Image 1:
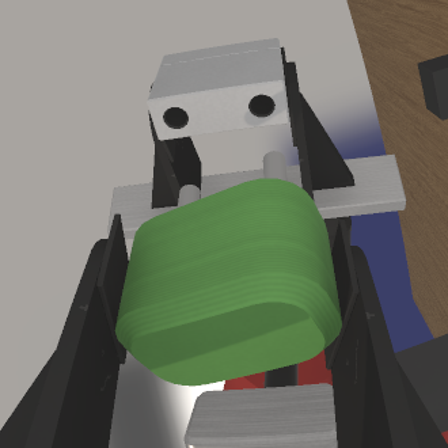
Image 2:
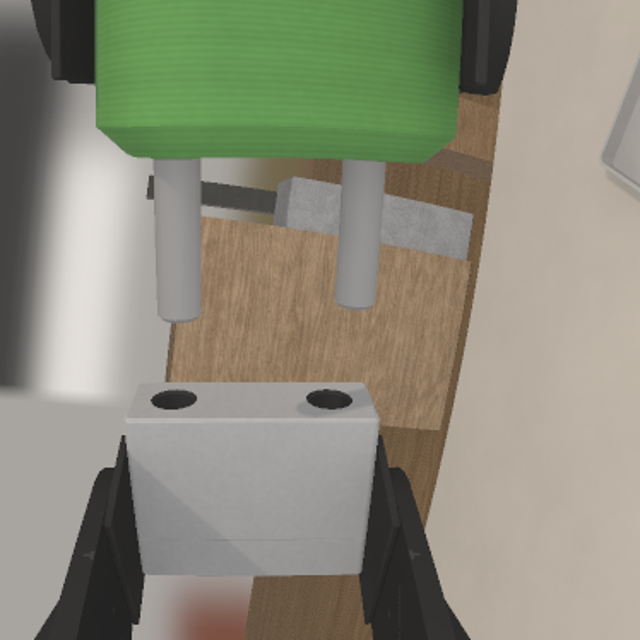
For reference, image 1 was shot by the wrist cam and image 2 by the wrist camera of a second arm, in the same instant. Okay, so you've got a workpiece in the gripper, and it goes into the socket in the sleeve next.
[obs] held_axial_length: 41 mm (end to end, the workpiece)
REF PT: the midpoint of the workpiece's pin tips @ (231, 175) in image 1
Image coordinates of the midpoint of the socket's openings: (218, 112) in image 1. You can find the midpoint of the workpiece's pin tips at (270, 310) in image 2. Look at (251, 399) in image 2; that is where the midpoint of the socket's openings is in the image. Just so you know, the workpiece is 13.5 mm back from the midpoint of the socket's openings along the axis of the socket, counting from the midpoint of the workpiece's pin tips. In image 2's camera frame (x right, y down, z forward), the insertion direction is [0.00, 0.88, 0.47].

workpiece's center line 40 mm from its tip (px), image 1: (226, 346)
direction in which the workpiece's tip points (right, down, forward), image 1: [0.02, -0.67, 0.74]
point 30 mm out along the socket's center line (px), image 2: (251, 146)
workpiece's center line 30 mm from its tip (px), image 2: (279, 13)
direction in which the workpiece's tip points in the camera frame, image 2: [-0.02, 0.88, 0.48]
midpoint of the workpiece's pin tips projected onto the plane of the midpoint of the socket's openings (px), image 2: (269, 426)
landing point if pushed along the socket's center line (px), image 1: (233, 137)
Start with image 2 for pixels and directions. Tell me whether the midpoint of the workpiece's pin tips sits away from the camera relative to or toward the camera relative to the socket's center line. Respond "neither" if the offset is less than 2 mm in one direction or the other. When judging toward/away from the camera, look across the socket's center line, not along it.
toward
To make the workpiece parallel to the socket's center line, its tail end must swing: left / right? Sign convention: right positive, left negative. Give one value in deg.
-1
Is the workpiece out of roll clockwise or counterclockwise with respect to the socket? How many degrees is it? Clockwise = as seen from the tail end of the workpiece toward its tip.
counterclockwise, 17°
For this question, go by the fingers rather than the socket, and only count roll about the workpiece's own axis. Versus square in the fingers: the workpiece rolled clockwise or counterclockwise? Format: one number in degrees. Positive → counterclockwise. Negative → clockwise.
28
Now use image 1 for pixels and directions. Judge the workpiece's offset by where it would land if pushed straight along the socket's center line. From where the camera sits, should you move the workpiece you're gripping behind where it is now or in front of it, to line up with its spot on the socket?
In front
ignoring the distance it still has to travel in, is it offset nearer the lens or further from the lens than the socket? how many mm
further from the lens, 6.4 mm
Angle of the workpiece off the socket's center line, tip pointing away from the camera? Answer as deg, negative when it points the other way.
0
